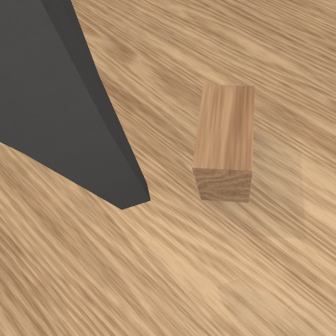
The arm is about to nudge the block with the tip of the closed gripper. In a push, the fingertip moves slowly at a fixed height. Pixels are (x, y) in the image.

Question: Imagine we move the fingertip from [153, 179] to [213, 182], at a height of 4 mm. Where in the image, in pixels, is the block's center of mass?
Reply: [226, 145]

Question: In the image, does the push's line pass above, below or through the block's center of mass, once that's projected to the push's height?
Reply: Below it

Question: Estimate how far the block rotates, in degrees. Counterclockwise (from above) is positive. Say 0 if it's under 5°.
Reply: 26
